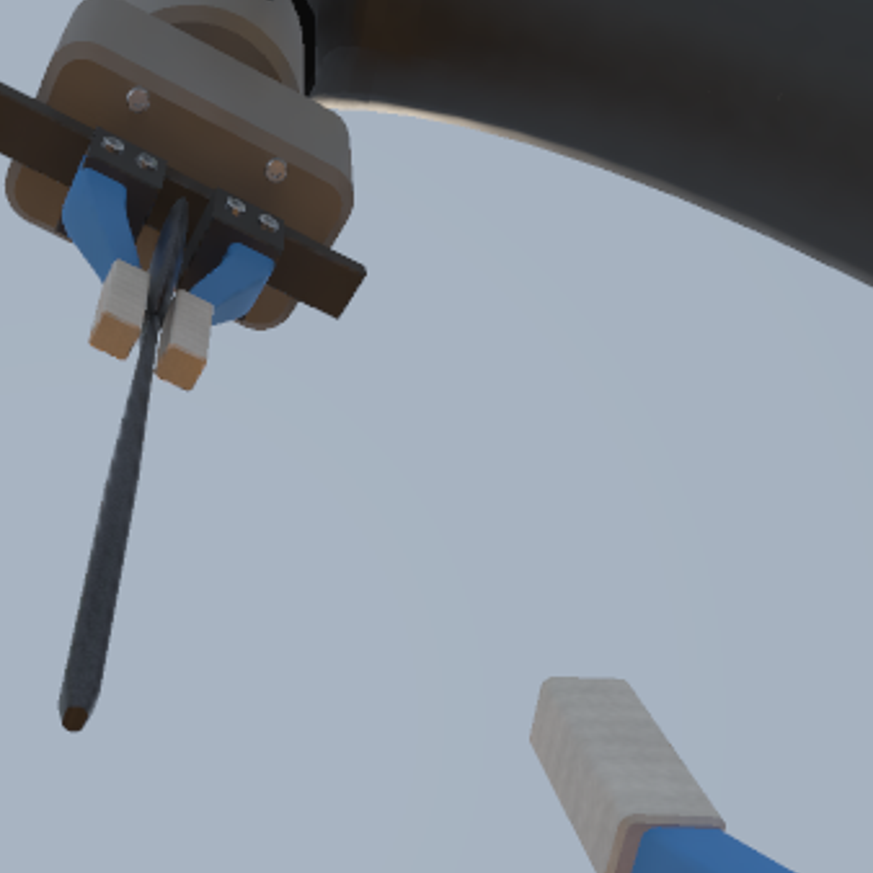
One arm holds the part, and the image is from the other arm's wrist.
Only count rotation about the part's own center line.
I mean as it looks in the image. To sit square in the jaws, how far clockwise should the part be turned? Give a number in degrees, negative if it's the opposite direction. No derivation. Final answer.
10

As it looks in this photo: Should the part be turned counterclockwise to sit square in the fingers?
no

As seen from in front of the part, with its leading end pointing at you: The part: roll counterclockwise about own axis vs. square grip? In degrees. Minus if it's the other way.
10

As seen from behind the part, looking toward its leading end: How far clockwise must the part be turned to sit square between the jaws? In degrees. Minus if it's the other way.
-10
